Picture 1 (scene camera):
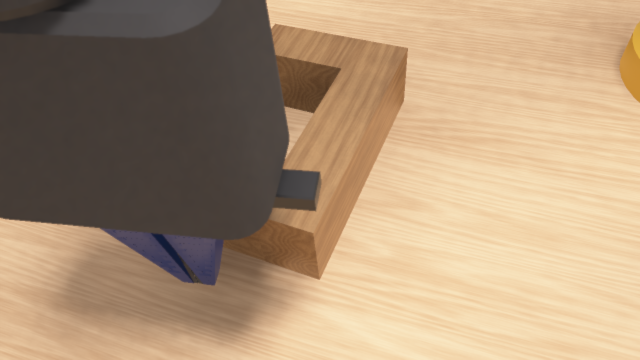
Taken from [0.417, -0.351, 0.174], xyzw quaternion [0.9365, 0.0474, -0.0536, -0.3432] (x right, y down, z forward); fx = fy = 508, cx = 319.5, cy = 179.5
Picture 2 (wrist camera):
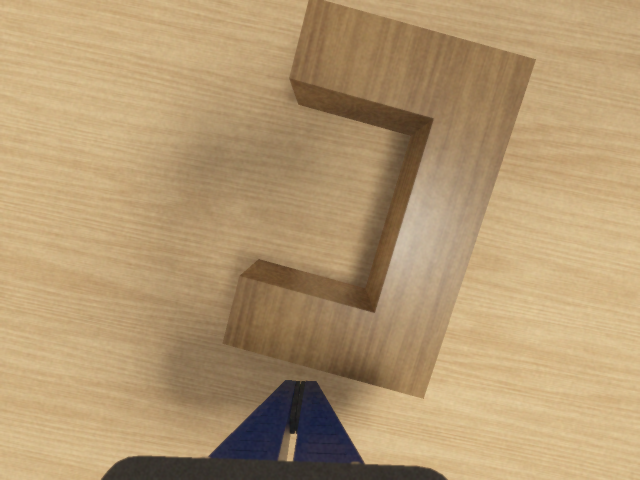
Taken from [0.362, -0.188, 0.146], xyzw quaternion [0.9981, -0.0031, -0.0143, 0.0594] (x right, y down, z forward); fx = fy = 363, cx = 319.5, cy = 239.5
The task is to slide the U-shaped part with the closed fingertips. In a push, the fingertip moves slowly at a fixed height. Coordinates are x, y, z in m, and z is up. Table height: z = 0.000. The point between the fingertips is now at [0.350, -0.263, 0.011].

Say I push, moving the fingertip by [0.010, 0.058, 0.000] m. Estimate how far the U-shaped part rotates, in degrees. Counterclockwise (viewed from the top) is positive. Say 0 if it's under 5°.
-6

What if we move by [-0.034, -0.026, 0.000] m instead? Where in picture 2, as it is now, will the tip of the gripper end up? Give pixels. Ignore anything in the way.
[218, 448]
